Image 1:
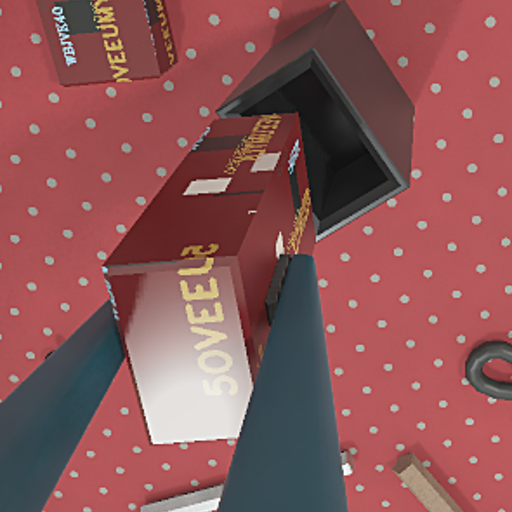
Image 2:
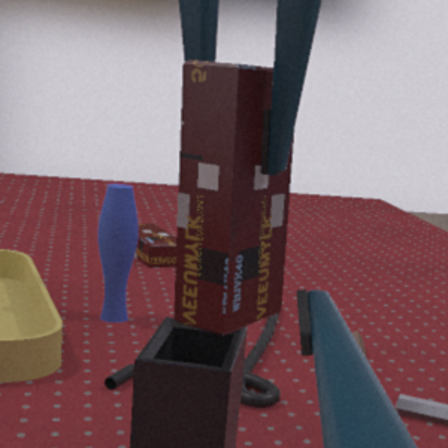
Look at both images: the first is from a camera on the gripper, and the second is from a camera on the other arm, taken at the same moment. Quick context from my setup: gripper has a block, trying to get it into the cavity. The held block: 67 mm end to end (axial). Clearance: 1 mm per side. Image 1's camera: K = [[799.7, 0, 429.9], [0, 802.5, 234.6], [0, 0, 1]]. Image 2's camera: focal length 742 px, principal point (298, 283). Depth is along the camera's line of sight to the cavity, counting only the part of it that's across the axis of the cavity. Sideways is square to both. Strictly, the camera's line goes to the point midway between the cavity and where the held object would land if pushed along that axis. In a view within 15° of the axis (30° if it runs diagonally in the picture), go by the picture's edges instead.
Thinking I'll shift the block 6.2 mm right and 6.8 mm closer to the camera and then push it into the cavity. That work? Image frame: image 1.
Not yet. Roll the block 28° counterclockwise, as seen from its back end. Then make that move, and guide it straight in.

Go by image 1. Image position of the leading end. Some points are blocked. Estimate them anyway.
(267, 179)

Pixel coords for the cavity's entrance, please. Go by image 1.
(314, 150)

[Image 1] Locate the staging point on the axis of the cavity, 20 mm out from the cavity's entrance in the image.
(300, 184)

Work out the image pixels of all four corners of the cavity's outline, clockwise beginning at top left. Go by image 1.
(237, 116), (309, 69), (388, 183), (318, 225)

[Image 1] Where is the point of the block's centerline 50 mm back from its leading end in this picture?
(216, 295)

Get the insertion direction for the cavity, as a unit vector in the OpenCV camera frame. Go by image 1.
[0.00, -0.42, 0.91]

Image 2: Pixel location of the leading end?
(229, 318)

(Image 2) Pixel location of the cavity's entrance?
(195, 341)

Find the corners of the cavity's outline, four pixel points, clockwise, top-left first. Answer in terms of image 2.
(174, 320), (235, 328), (220, 364), (150, 355)

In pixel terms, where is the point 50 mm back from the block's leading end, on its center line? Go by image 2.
(239, 134)

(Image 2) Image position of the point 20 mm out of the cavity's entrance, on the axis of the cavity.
(201, 272)

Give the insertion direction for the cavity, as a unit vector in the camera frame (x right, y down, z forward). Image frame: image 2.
[-0.11, 0.96, 0.27]

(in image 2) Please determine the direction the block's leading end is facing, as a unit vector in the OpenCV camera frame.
[-0.08, 0.96, 0.26]

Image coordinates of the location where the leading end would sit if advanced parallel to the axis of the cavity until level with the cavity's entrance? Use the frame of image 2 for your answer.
(226, 347)

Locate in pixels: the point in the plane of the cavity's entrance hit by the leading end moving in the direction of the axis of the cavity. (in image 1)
(274, 165)

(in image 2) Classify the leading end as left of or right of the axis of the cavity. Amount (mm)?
Right, 8.7 mm

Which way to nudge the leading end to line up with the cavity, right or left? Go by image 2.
Left
